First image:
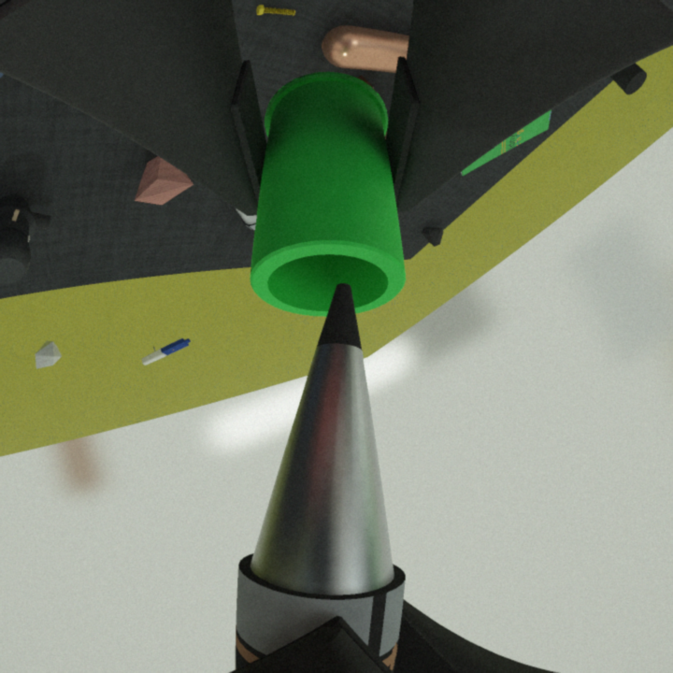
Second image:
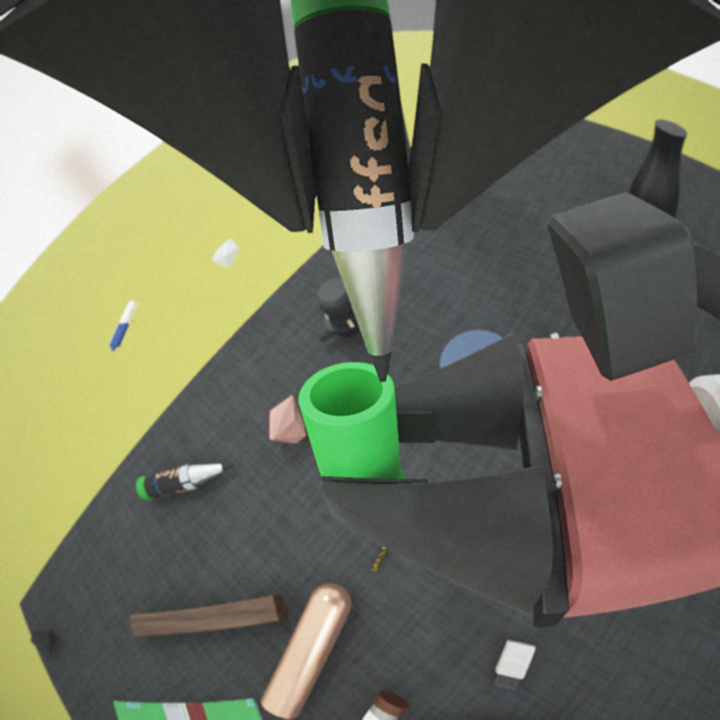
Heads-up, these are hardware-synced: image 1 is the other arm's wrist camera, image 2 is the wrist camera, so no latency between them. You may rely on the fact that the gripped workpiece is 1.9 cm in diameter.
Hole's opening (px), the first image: (328, 287)
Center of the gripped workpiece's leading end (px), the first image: (343, 286)
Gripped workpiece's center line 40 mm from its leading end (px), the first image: (319, 605)
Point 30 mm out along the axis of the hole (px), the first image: (331, 477)
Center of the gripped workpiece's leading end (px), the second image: (382, 380)
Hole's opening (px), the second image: (345, 390)
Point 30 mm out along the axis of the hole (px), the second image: (327, 288)
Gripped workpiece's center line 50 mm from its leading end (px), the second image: (360, 169)
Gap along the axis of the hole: 6 mm
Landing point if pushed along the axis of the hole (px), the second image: (384, 397)
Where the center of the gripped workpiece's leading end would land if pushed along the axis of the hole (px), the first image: (342, 250)
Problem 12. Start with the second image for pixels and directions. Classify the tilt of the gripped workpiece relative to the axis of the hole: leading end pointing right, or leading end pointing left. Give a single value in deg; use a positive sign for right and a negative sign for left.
-1
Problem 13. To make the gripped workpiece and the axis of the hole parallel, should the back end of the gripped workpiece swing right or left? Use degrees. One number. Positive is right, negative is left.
-1
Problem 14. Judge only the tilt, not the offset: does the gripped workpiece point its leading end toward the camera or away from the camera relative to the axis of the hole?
Toward
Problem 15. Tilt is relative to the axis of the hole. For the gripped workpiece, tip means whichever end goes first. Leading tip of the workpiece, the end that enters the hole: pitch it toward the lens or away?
Away
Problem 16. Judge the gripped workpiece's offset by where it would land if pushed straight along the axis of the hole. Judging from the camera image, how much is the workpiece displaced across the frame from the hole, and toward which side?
10 mm toward the right
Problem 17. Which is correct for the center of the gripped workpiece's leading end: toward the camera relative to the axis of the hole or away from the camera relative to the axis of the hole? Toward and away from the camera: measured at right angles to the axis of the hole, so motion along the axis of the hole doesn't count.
Toward
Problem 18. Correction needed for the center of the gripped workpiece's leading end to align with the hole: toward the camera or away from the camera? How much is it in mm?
Away, 5 mm
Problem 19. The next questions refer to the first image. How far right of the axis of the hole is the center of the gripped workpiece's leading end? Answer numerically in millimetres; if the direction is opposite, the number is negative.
2
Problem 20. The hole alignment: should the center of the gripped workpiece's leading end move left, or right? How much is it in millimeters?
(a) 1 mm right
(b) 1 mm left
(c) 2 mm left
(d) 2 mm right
c
